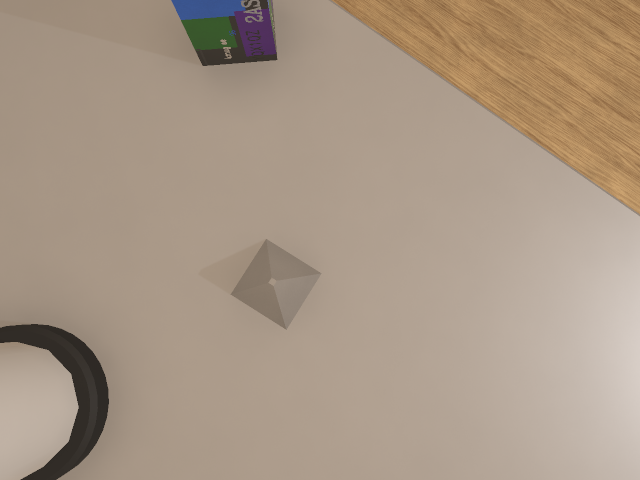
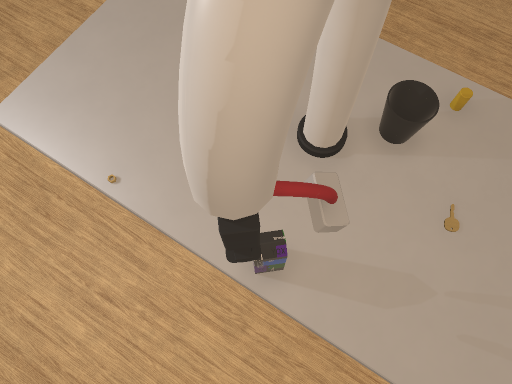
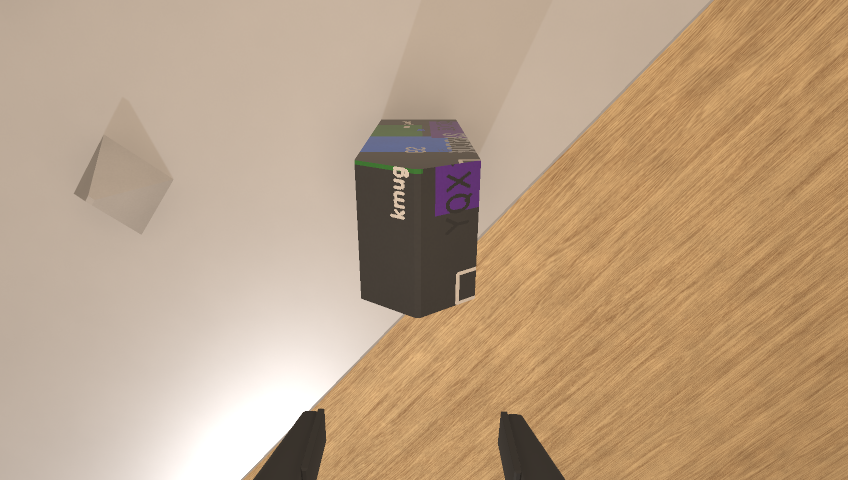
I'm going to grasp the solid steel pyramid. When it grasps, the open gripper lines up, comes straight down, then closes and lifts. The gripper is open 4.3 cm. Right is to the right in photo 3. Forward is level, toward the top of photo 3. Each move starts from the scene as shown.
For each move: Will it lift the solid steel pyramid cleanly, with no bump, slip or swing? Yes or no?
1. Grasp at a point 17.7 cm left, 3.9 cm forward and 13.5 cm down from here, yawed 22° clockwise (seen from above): No
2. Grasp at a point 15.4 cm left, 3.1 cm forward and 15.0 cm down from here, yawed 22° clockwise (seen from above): No
